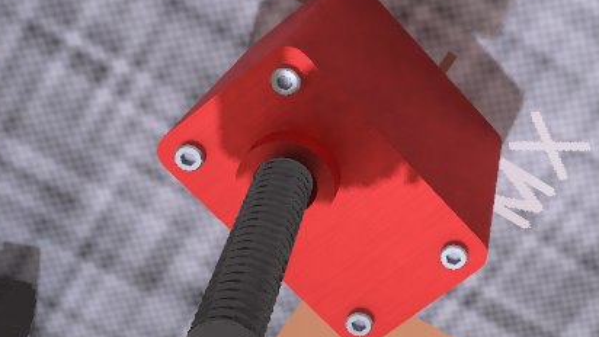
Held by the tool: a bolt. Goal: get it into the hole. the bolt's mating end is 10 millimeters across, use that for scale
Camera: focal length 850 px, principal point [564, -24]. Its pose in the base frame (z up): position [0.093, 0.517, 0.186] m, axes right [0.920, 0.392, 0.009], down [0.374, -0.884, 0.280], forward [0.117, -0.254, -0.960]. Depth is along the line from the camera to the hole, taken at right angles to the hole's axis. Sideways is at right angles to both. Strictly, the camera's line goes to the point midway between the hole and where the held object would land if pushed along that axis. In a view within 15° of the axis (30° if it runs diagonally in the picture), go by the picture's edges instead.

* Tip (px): [284, 179]
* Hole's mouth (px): [284, 186]
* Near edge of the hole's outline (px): [299, 161]
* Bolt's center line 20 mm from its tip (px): [253, 264]
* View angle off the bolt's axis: 40°
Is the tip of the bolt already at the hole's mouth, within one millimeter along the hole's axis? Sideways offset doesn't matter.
Yes
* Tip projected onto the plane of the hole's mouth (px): [285, 177]
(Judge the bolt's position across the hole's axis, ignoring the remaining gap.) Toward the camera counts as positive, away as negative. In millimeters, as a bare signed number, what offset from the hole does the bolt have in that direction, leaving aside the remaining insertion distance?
2
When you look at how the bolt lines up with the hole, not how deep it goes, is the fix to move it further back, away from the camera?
Yes
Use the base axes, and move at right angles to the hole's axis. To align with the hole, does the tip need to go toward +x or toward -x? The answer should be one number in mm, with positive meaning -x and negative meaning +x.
0
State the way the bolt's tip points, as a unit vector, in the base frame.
[-0.11, 0.12, -0.99]
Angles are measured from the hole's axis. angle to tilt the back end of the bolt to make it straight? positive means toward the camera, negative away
+6°
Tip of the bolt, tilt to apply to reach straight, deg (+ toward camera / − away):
-6°
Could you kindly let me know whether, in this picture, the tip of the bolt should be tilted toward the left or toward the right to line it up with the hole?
The tip should be tilted toward the right.
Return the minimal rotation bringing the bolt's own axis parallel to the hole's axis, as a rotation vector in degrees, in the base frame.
[-7, -6, 0]
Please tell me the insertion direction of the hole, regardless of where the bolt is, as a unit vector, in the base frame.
[0.00, 0.00, -1.00]
